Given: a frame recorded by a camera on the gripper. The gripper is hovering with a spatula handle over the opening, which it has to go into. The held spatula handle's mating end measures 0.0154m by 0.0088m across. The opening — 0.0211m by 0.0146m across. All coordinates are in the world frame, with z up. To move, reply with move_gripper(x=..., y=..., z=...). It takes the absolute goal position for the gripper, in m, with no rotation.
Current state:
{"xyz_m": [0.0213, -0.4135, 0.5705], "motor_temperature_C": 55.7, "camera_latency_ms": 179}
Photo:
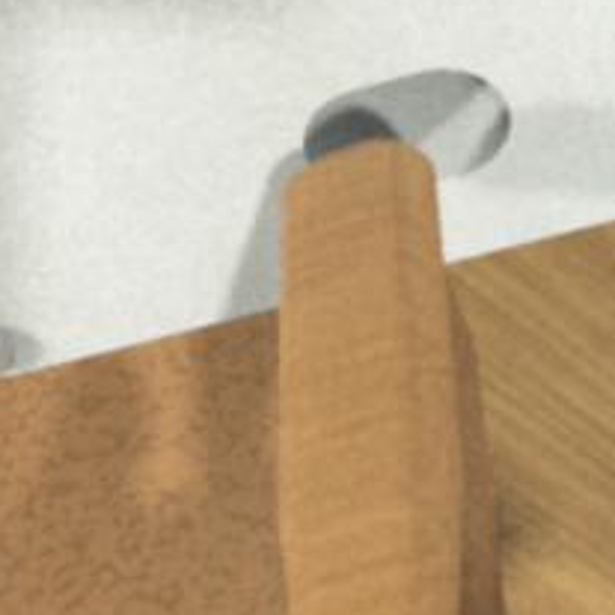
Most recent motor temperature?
55.7 C
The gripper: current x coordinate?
0.0213 m
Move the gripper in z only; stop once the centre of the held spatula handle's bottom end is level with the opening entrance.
move_gripper(x=0.0213, y=-0.4135, z=0.5645)
